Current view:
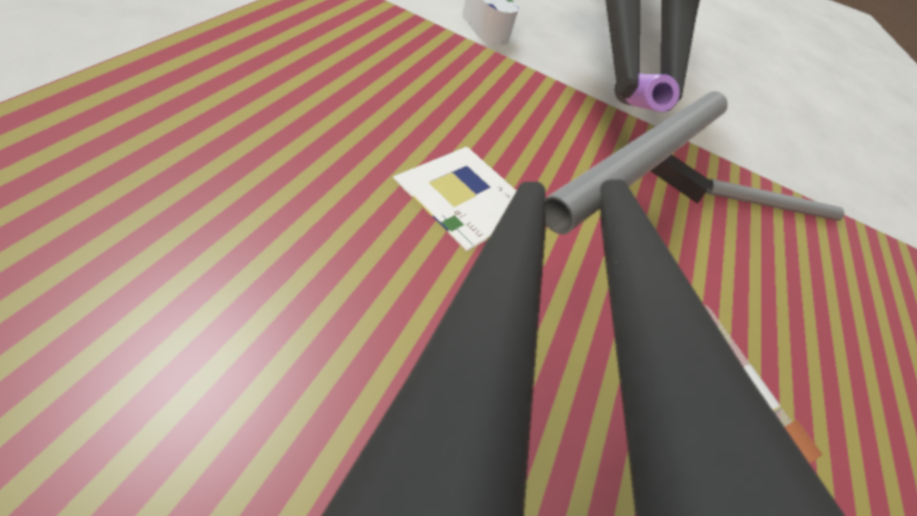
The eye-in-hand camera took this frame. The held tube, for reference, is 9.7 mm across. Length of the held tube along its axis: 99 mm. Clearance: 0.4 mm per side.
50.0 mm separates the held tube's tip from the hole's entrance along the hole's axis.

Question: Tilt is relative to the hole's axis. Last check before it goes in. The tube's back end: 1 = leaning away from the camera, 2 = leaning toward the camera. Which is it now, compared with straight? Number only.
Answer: 2
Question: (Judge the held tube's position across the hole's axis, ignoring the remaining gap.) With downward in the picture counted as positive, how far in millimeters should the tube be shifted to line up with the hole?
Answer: -1.3 mm
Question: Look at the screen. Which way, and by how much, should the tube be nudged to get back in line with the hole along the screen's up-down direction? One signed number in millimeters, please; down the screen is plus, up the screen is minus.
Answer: -1.3 mm
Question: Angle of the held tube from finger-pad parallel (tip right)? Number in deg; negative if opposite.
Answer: 35
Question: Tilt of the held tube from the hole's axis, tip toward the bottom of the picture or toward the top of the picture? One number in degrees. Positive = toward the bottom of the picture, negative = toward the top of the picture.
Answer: -17
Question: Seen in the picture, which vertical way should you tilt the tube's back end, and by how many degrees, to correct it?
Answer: Up, 17°
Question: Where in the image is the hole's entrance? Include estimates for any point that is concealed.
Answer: (662, 93)
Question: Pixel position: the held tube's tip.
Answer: (715, 103)
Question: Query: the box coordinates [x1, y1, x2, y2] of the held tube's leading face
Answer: [702, 91, 728, 116]
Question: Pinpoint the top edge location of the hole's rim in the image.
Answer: (664, 82)
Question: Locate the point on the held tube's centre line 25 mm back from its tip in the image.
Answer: (687, 123)
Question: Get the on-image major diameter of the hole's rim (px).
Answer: 23
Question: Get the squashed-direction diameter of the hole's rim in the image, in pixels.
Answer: 21
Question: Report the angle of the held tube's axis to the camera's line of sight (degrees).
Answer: 25
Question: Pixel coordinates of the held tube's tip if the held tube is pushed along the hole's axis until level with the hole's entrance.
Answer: (662, 96)
